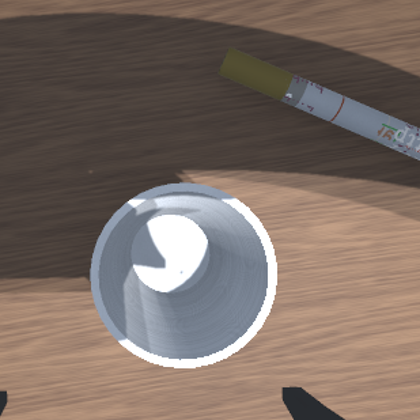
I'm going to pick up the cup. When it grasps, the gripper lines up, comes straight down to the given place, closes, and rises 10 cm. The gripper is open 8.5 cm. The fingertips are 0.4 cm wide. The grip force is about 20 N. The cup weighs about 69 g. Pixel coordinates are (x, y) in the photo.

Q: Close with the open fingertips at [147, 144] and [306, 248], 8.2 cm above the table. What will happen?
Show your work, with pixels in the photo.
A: Way in: clear.
The fingers overlap it by 1.5 cm from their tips.
They meet a corner or a slope.
That's too steep for friction to hold.
Answer: It slips out as the fingers close.
